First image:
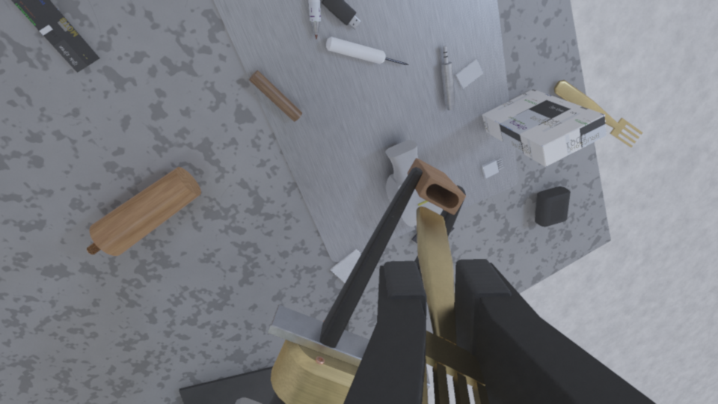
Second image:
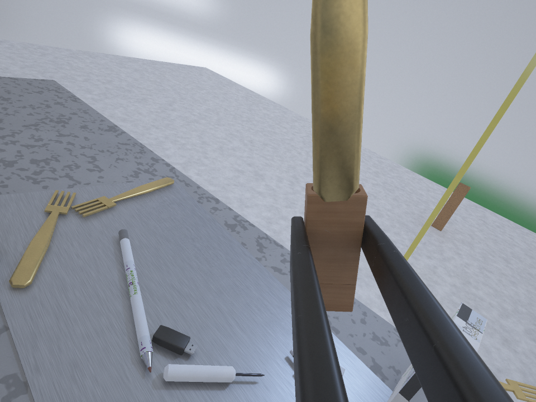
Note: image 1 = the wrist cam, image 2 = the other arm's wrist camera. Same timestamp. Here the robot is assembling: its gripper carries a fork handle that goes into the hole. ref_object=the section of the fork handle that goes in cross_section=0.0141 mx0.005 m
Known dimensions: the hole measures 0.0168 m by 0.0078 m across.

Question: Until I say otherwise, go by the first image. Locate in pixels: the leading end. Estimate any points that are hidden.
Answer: (429, 212)

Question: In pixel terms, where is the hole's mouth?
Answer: (442, 196)

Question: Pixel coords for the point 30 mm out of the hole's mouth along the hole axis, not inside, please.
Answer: (457, 216)

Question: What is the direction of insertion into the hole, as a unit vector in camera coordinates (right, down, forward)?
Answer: [0.00, -0.28, 0.96]

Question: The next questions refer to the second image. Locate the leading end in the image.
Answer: (335, 198)

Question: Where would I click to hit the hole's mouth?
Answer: (335, 188)

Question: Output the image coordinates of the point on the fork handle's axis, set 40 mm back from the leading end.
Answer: (338, 64)

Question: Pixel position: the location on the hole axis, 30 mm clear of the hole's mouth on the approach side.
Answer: (343, 98)

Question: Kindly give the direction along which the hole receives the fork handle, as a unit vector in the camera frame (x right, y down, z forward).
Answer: [0.00, 0.91, 0.42]

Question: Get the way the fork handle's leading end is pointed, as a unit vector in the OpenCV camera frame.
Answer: [0.08, 0.86, 0.51]

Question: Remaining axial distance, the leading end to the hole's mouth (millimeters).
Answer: 0.6 mm

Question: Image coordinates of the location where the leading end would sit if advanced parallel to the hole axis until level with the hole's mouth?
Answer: (335, 200)

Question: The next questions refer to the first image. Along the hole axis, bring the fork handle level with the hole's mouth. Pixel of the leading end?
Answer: (429, 212)

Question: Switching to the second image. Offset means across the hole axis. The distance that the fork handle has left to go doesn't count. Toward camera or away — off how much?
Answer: 9.8 mm toward the camera.

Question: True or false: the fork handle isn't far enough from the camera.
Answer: True

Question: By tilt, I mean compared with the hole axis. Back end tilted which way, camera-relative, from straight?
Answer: Toward the camera.

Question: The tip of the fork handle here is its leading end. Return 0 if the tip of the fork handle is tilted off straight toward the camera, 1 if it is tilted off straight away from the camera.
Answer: 1

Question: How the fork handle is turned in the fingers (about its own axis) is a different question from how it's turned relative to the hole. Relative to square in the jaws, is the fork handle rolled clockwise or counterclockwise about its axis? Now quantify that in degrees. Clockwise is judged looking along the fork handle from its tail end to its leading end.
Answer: clockwise, 28°

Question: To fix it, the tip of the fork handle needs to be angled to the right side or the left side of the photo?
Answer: It needs to be angled to the left side.
